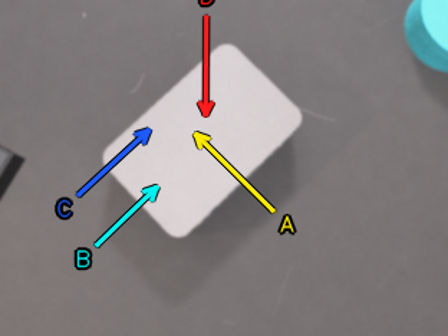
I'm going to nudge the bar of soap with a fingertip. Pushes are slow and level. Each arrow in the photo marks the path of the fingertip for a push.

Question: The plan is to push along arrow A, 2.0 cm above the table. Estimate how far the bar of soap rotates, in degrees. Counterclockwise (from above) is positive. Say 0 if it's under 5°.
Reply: 0
